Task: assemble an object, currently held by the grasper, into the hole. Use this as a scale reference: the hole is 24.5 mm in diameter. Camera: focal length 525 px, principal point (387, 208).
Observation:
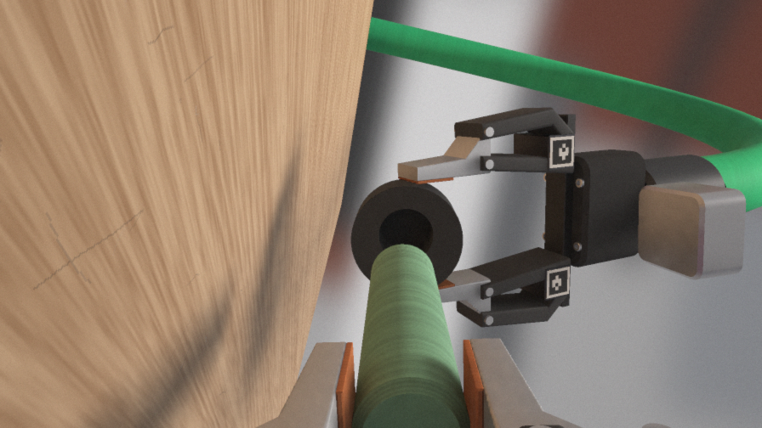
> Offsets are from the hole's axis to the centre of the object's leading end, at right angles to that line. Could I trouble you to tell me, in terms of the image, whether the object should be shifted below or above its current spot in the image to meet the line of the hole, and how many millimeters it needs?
Above, 0.8 mm
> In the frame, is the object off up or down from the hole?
down
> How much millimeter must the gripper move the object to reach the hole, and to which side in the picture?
2.0 mm to the right
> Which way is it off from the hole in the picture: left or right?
Left
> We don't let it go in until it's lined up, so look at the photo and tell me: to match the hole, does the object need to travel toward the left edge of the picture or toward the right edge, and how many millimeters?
Toward the right edge, 2.0 mm
